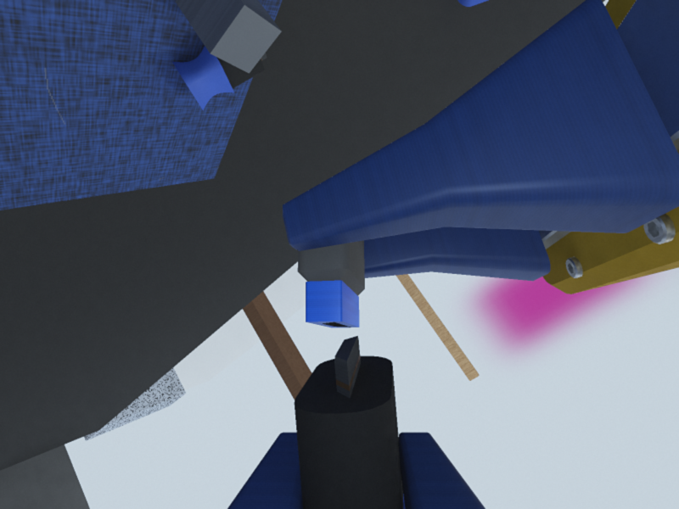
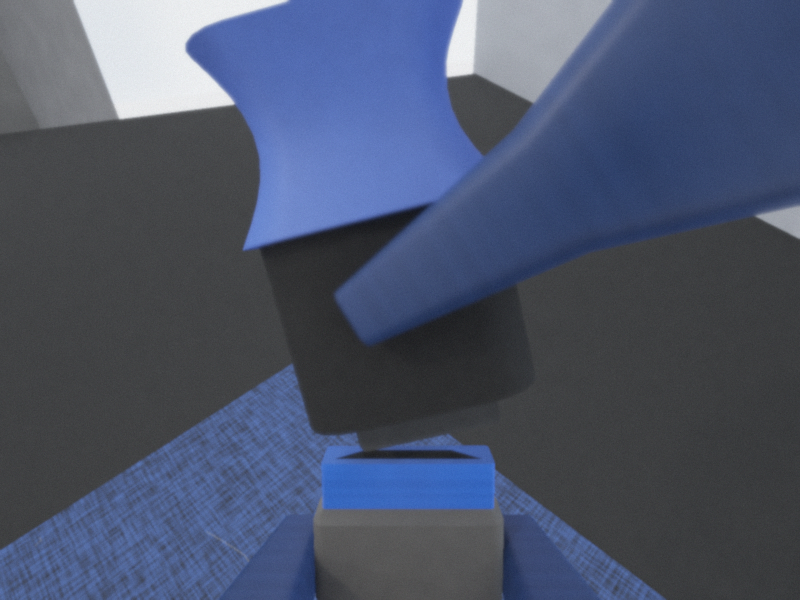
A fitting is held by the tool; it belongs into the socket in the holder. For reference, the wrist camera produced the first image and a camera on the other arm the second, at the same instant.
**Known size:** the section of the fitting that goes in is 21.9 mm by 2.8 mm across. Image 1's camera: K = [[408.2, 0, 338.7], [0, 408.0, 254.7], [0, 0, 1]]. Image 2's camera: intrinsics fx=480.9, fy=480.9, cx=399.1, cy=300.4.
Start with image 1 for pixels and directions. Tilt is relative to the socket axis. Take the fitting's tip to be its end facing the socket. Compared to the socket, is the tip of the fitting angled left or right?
Left.
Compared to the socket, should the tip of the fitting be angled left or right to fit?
Right.
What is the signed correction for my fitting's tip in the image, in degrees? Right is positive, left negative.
4°
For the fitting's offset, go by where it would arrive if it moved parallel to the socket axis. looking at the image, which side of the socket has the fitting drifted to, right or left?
right
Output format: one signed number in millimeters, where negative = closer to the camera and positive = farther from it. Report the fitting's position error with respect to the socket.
-4.0
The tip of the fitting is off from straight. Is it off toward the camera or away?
toward
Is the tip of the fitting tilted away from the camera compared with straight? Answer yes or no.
no
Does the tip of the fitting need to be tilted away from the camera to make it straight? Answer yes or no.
yes
